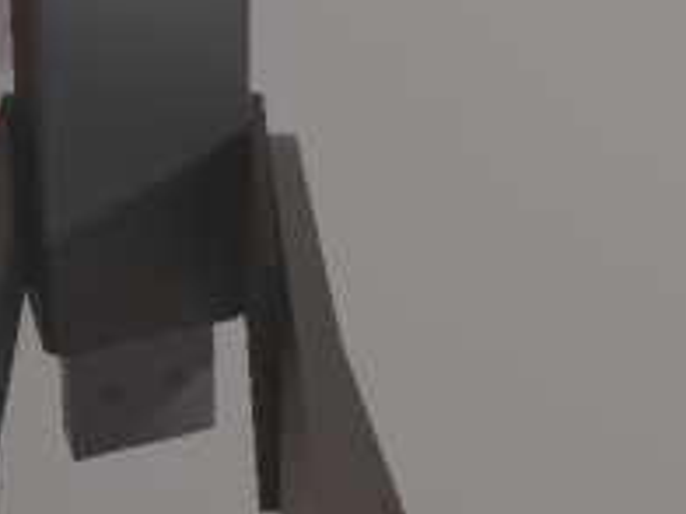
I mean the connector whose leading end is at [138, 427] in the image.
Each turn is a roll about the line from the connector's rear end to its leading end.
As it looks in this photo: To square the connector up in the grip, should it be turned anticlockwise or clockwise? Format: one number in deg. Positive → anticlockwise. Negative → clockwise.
-17
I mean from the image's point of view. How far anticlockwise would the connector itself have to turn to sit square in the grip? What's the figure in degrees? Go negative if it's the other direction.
-17
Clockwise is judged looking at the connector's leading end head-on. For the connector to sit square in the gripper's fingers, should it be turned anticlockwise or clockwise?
anticlockwise
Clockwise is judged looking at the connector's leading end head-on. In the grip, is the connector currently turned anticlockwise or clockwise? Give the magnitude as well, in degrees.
17° clockwise
